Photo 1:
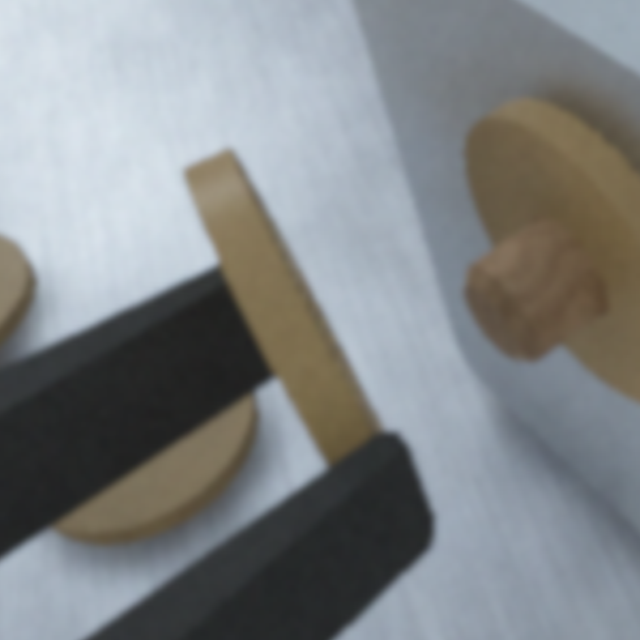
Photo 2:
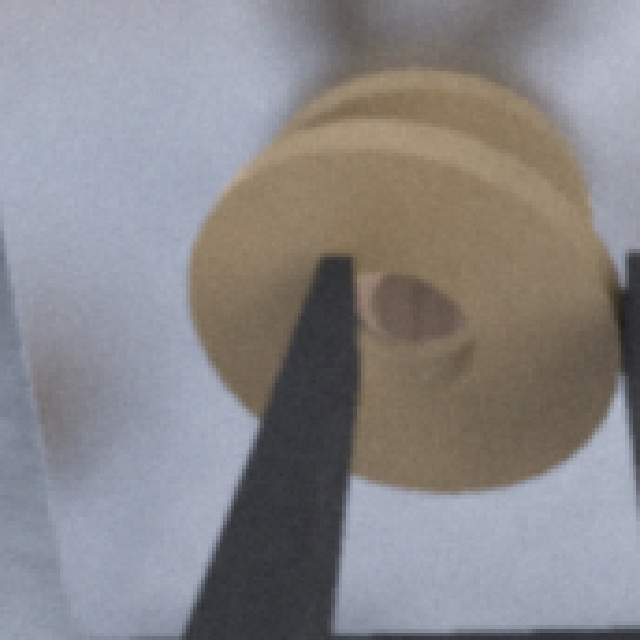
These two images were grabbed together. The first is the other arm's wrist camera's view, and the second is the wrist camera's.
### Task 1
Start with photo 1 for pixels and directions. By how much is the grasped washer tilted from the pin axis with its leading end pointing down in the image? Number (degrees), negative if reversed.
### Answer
7
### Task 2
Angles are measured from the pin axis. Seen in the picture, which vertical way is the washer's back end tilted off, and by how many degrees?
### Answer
Up, 7°
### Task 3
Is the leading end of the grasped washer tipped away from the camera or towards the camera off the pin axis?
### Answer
Towards
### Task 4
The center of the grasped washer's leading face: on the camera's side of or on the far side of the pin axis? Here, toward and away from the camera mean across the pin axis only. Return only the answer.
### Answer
Camera's side
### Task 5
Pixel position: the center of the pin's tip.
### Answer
(490, 322)
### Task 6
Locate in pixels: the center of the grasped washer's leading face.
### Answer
(330, 333)
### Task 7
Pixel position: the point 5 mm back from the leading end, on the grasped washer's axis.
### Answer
(289, 354)
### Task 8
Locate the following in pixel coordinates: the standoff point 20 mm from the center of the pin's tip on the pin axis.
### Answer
(365, 412)
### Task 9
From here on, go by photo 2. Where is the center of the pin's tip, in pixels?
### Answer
(416, 305)
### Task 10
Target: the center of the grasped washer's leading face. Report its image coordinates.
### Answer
(412, 298)
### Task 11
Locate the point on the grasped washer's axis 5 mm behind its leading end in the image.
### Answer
(400, 329)
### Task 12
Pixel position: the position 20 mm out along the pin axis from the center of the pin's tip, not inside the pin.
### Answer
(409, 415)
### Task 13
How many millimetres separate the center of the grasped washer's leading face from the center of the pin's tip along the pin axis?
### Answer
20.3 mm
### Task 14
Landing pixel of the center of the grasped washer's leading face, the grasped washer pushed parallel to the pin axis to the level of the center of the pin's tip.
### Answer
(419, 193)
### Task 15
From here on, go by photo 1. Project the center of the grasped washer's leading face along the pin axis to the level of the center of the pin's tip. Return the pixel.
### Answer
(471, 239)
